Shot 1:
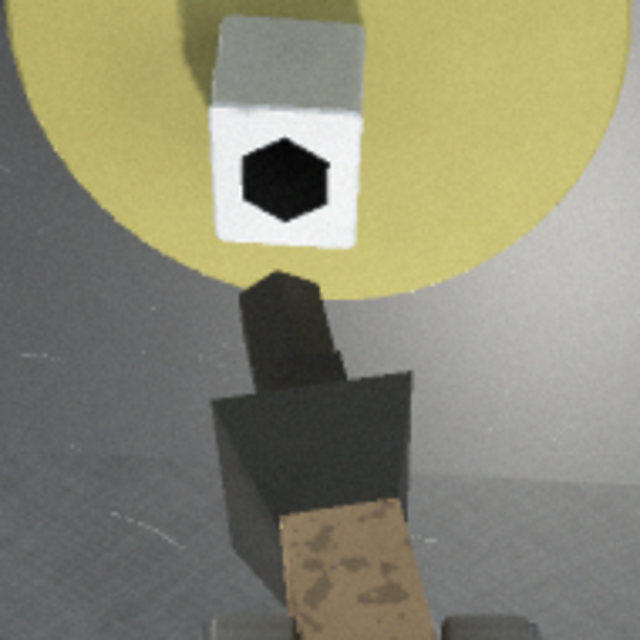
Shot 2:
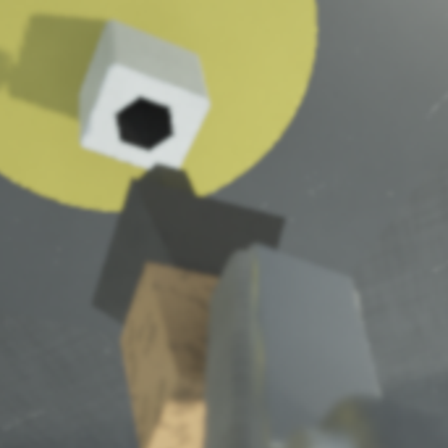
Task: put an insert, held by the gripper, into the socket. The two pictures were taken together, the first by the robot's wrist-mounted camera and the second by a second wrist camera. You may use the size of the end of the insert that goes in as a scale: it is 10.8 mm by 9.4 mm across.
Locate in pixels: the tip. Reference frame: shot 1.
[279, 304]
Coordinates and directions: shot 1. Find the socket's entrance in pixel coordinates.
[285, 181]
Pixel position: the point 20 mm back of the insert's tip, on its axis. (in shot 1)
[308, 428]
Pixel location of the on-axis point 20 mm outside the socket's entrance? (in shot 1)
[274, 291]
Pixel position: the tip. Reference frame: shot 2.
[162, 189]
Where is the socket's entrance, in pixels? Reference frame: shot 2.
[144, 124]
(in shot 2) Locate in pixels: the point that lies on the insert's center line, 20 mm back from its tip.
[182, 243]
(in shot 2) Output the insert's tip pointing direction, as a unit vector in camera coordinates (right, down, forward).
[-0.25, -0.56, 0.79]
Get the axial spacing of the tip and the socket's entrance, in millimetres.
20.4
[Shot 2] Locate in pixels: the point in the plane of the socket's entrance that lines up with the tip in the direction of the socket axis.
[154, 125]
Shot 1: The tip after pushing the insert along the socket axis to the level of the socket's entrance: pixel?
[289, 192]
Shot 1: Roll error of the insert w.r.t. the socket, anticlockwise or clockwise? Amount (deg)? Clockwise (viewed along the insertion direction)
3 degrees anticlockwise
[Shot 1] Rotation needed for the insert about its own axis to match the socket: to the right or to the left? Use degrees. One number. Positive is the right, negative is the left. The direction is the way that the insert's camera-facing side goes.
3
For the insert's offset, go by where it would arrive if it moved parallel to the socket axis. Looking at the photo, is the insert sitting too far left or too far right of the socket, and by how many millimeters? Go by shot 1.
Too far right, 0.7 mm
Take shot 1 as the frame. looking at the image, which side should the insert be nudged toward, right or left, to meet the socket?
left
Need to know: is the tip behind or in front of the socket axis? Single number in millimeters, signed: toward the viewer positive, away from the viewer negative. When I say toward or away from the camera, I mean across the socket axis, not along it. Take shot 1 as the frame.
-1.6
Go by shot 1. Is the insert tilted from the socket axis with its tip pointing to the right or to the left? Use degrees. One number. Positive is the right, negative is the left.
-13
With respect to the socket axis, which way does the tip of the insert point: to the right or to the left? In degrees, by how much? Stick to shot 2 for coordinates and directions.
5 degrees left
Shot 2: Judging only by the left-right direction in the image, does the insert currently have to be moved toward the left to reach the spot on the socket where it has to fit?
Yes
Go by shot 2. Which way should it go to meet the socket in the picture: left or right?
Left
